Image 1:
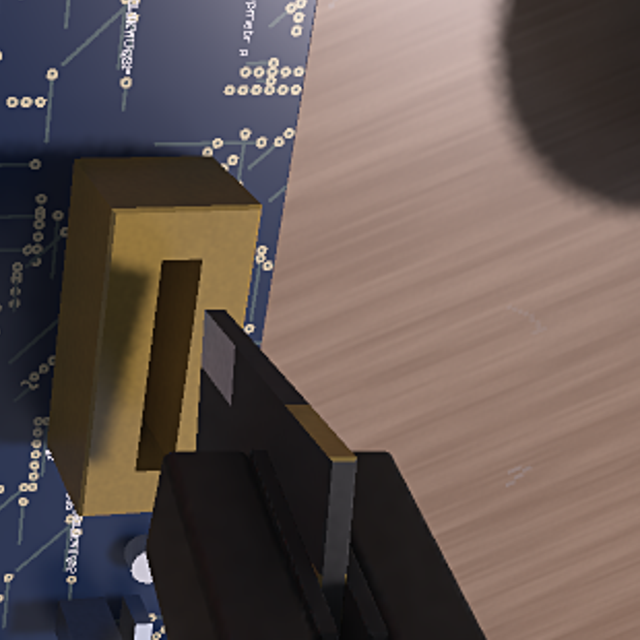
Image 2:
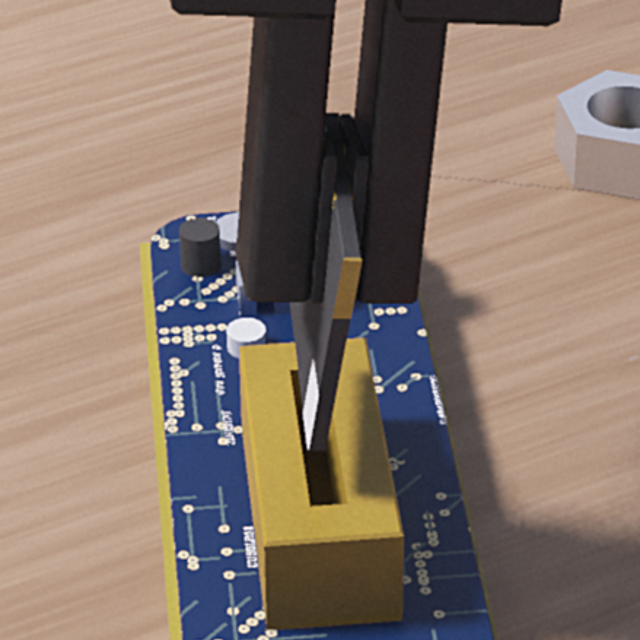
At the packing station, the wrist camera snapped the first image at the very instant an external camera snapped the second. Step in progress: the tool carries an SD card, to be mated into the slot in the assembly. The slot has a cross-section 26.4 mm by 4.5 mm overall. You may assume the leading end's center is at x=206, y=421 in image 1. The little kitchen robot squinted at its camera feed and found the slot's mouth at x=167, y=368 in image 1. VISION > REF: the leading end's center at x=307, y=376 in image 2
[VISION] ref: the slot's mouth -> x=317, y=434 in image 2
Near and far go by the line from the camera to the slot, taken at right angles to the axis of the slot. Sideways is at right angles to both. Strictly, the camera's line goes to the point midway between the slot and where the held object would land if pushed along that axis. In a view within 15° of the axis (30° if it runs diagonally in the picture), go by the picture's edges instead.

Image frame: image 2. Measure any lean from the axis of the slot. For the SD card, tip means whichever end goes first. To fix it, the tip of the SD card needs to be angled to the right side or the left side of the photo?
It needs to be angled to the right side.

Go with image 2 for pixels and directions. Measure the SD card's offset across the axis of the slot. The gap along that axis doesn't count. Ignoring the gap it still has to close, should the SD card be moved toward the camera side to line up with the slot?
Yes

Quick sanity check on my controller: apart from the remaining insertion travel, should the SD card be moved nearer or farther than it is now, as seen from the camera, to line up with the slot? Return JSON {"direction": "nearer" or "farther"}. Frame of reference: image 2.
{"direction": "nearer"}

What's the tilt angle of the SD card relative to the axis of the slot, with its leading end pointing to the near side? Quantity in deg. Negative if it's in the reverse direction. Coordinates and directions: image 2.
-9.1

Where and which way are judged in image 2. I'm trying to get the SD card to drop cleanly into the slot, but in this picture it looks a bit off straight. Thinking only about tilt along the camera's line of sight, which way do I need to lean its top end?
Away from the camera
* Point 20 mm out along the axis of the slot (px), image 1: x=245, y=486
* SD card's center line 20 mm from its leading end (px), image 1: x=275, y=523
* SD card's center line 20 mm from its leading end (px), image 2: x=327, y=259
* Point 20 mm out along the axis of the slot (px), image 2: x=316, y=303
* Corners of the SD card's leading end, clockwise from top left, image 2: x=289, y=304, x=306, y=304, x=325, y=452, x=307, y=452
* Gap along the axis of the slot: 8.5 mm
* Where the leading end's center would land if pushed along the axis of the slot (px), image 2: x=307, y=430
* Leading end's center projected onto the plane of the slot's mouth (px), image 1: x=176, y=375
